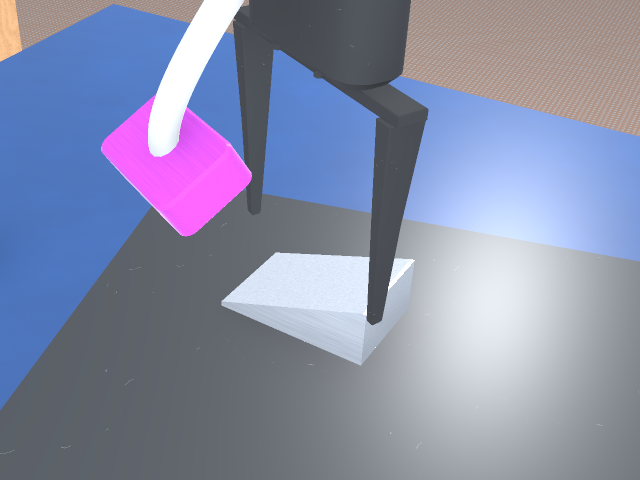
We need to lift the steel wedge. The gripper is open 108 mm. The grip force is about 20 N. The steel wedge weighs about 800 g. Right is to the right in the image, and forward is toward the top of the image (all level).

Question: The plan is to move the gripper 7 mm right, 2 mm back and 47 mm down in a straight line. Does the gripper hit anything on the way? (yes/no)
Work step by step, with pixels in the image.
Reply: Path of the gripper's tip: (309, 263) to (318, 334)
Height above the table: 46 mm to -1 mm
After 41 mm, a finger hits the steel wedge at (268, 271).
Answer: yes
